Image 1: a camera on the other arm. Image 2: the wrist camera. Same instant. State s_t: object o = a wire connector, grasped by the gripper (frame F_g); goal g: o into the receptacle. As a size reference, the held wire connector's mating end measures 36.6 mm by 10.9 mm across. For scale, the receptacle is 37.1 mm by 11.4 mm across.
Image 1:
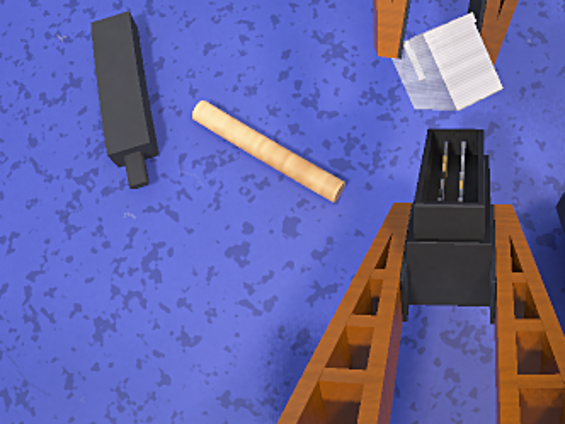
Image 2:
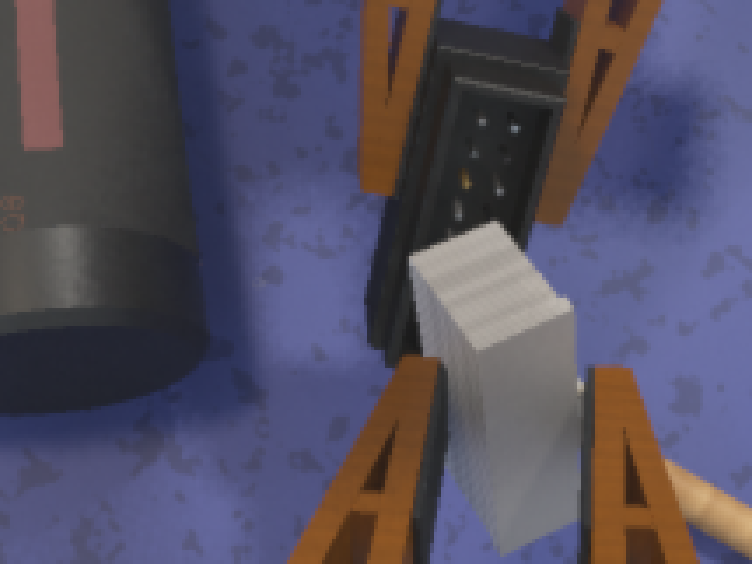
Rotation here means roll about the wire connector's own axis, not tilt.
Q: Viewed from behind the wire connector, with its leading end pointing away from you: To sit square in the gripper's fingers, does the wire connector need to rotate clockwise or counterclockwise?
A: clockwise
